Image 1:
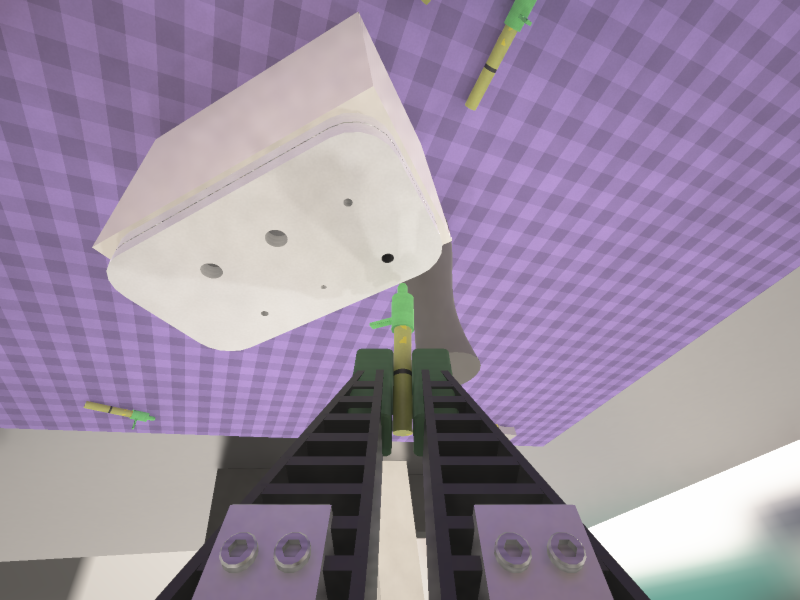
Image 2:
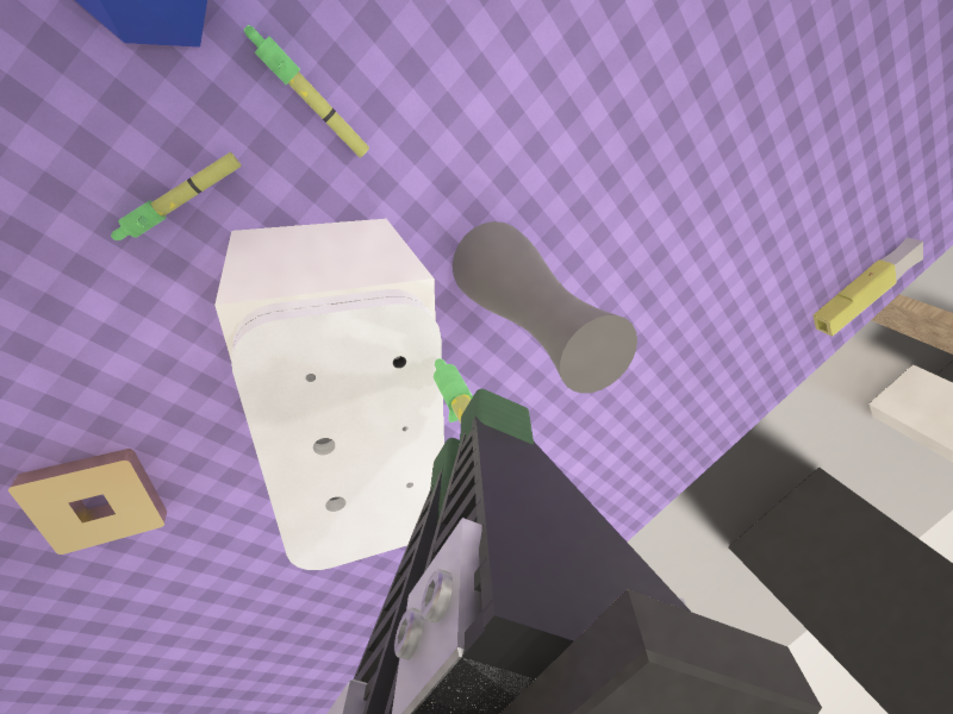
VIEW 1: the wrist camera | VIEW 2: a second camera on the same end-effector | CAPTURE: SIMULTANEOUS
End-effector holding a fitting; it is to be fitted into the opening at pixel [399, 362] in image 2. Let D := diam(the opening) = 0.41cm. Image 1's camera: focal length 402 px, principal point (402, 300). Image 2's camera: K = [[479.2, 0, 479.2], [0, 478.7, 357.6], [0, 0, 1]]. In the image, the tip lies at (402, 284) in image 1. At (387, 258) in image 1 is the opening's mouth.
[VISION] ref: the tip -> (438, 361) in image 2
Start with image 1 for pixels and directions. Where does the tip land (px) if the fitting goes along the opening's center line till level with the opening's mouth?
(401, 278)
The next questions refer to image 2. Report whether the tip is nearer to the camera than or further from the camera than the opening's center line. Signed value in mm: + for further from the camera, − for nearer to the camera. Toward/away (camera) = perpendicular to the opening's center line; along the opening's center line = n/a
4.2
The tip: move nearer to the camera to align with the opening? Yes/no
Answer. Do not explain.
Yes
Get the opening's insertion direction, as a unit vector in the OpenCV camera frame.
[-0.35, -0.48, 0.80]
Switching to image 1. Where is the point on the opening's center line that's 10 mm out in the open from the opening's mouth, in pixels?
(390, 278)
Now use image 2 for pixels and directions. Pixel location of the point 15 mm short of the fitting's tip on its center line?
(455, 392)
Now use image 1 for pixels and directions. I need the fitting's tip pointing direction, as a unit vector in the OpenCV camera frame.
[0.00, -0.82, 0.58]
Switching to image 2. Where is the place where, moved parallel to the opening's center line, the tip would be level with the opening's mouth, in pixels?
(435, 356)
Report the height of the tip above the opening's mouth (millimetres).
3.2
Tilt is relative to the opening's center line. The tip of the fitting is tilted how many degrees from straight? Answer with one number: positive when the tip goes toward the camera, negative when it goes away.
+10°
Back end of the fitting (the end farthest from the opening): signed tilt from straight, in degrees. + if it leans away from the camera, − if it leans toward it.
10°
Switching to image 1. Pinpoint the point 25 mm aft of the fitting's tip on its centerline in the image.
(402, 344)
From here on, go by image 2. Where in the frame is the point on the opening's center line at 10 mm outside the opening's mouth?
(407, 378)
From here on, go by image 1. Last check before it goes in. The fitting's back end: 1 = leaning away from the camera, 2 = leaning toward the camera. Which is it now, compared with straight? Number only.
1
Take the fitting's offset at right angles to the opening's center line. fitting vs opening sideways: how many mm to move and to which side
3.8 mm, left
